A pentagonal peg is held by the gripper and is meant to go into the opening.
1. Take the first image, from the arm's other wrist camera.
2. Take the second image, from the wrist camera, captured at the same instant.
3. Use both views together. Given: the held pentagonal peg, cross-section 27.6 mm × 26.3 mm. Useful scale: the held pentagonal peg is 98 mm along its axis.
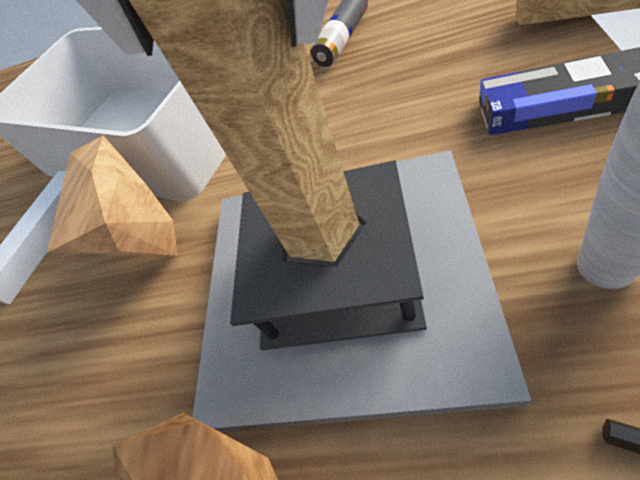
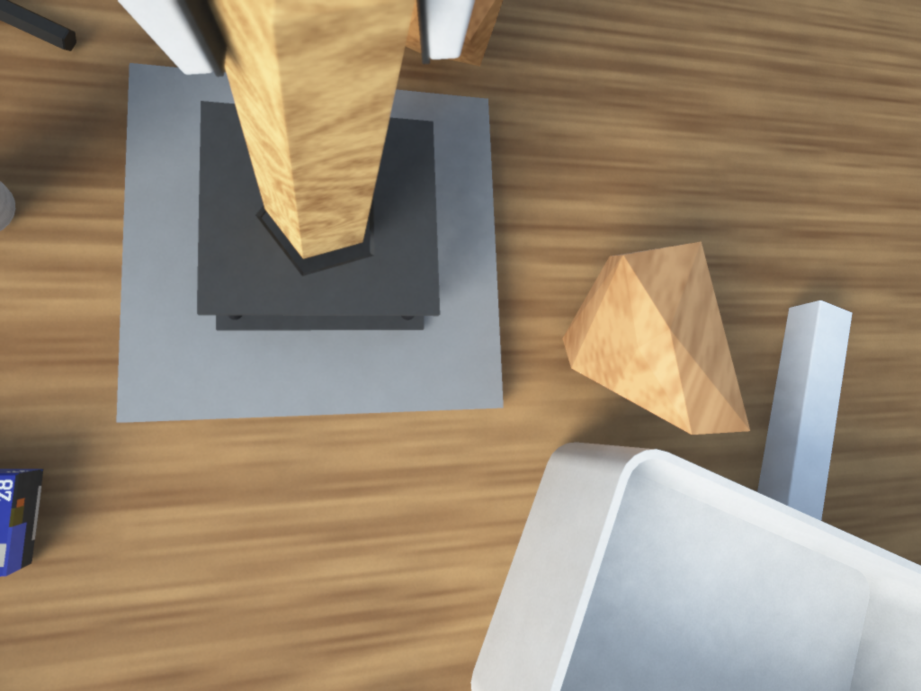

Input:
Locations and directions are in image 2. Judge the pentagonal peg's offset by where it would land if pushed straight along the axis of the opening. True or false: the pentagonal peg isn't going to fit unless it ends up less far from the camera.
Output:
True

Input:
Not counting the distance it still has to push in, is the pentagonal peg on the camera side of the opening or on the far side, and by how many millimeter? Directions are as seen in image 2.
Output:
On the far side, 1.4 mm.

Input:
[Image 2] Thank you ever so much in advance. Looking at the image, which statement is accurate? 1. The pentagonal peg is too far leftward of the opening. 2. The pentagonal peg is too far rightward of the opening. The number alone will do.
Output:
1

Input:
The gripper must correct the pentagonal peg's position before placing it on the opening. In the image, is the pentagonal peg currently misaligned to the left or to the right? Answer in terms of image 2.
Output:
To the left

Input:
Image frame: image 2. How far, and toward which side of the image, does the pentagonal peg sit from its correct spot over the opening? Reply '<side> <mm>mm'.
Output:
left 0.7mm
